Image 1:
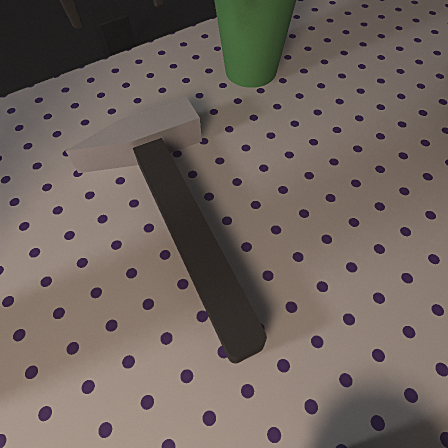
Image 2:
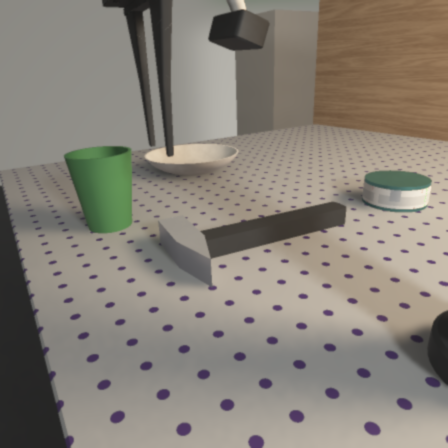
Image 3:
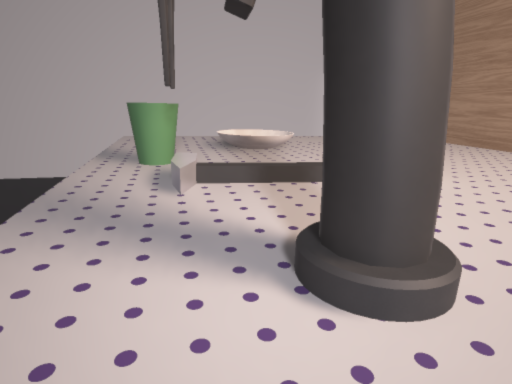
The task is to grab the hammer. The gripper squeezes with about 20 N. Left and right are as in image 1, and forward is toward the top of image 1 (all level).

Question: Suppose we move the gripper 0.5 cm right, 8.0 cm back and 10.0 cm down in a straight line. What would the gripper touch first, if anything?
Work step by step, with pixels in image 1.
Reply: Path of the gripper's tip: (119, 15) to (144, 195)
Height above the table: 11.4 cm to 1.4 cm
After 11.9 cm, a finger hits the hammer at (173, 174).
Answer: The hammer
